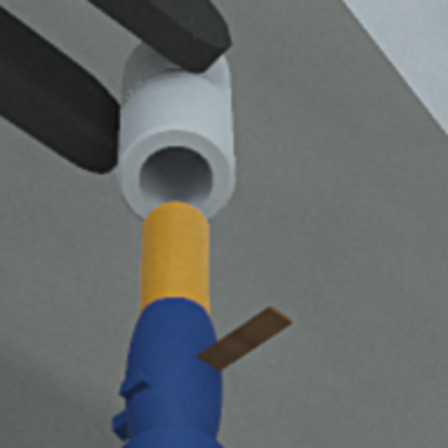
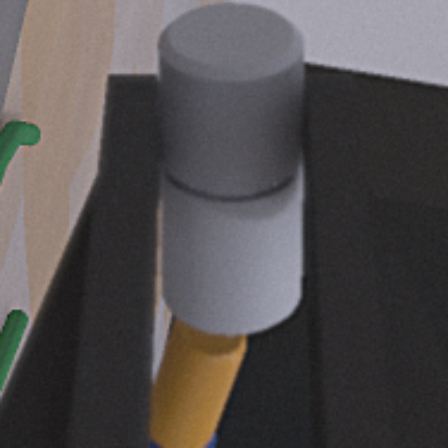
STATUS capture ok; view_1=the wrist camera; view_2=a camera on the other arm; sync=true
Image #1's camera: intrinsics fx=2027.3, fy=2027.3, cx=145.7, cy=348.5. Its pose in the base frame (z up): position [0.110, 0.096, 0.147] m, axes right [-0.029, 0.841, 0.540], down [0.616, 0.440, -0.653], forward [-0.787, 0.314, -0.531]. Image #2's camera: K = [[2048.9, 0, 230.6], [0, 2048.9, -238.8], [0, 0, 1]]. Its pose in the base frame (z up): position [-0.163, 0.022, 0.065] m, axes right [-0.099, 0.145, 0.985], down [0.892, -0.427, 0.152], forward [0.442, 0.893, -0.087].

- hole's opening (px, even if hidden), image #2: [231, 293]
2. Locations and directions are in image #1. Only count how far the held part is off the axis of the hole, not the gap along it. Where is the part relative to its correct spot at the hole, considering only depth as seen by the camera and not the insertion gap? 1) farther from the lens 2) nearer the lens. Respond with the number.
1
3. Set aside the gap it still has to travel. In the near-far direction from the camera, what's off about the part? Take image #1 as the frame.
It's too far from the camera.
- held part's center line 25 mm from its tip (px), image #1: [173, 433]
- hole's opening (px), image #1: [176, 179]
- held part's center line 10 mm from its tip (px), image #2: [184, 405]
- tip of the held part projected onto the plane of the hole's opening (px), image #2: [211, 282]
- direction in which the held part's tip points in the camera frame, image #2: [0.24, -0.80, -0.55]
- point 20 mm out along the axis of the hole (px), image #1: [175, 283]
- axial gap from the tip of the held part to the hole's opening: 4.6 mm
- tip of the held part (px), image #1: [175, 222]
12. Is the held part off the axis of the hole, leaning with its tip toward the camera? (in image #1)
yes
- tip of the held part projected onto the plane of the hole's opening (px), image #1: [175, 199]
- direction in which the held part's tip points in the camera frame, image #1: [0.02, -0.76, 0.65]
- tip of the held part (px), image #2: [211, 329]
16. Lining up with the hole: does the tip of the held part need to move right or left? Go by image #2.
right
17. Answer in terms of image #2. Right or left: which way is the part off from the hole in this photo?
It's off to the left.
